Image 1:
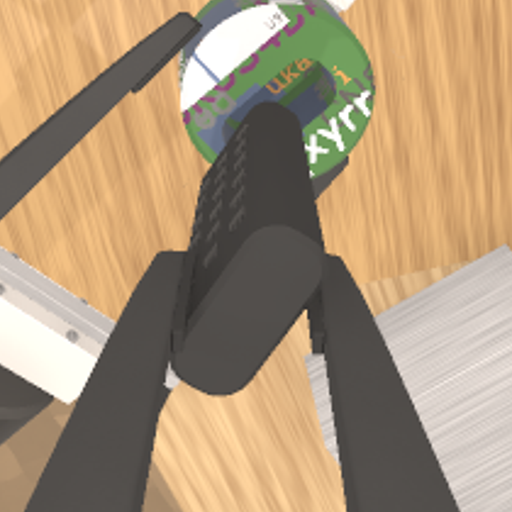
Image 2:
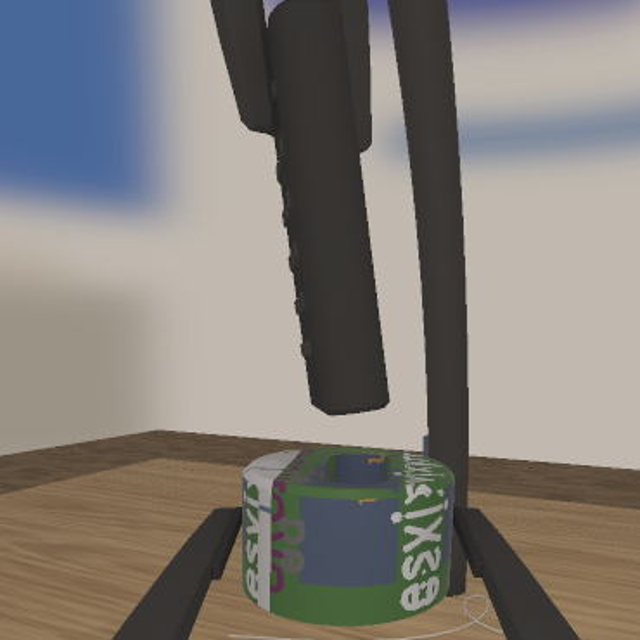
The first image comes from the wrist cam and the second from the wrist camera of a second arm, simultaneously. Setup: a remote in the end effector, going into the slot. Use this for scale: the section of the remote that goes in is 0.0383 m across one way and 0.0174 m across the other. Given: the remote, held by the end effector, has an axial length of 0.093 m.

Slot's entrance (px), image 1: [279, 111]
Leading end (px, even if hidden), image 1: [250, 157]
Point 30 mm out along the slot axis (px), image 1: [293, 150]
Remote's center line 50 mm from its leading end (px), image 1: [249, 224]
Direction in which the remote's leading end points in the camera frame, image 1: [-0.06, -0.28, 0.96]
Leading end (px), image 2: [348, 407]
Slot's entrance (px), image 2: [357, 466]
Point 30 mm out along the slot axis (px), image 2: [360, 366]
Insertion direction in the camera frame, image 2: [-0.04, 0.99, 0.12]
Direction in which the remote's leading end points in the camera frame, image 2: [0.12, 0.99, 0.12]
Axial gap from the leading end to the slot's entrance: 19 mm
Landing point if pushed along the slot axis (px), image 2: [346, 476]
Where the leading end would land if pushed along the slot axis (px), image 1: [244, 132]

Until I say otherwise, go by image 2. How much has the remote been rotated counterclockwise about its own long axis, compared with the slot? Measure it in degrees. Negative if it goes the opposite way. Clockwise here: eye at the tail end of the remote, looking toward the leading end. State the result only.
+15.0

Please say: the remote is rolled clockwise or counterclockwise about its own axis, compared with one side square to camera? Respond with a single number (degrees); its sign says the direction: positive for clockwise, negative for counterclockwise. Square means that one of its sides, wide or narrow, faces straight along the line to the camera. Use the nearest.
-9.2

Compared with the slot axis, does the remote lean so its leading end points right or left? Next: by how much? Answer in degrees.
Right, 9.0 degrees

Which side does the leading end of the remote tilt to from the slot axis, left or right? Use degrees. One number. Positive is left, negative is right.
-9.0

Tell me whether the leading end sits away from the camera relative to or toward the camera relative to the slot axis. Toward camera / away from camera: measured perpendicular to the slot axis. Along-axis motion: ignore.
Toward

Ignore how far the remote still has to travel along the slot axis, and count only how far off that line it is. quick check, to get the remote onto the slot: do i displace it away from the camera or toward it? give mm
away from the camera, 13 mm

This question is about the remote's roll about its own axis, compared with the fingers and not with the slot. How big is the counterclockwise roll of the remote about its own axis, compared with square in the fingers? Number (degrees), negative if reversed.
-31.6

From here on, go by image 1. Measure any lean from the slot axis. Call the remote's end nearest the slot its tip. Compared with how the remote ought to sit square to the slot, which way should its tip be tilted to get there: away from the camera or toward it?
Toward it

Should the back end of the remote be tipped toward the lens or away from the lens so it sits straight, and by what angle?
Away from the lens, 8.1°

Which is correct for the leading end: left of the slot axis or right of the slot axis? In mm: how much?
Left, 13 mm

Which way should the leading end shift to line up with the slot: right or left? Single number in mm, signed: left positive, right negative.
-13
